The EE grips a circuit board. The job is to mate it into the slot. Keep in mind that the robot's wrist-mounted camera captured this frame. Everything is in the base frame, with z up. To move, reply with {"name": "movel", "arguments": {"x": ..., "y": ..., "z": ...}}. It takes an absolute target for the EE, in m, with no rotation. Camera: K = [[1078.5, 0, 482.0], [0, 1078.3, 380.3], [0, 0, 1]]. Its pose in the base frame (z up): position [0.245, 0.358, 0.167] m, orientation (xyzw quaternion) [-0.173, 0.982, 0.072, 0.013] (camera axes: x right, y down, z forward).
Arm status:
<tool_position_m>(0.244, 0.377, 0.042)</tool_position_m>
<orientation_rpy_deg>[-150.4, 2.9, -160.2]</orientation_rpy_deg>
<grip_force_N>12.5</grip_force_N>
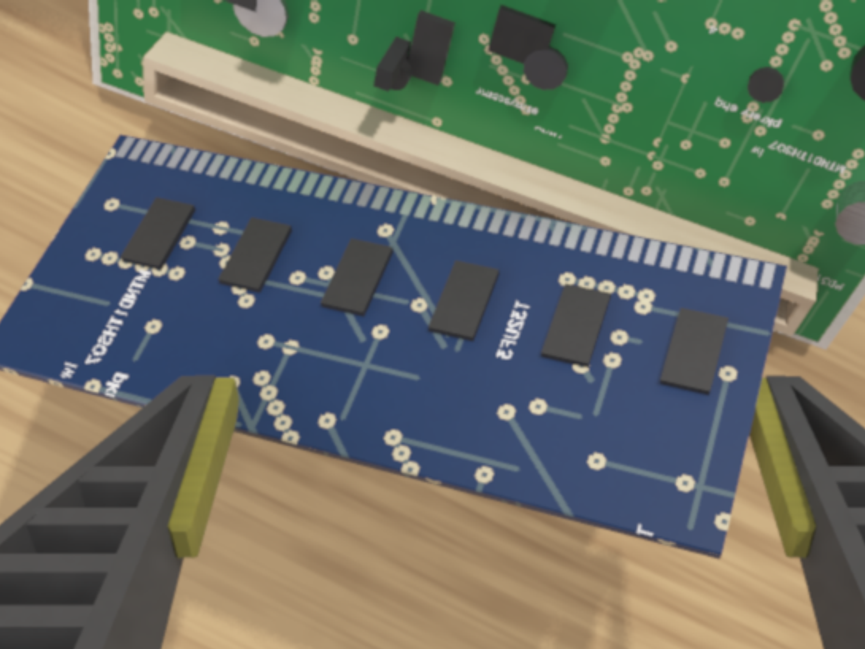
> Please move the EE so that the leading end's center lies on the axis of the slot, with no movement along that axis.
{"name": "movel", "arguments": {"x": 0.239, "y": 0.381, "z": 0.039}}
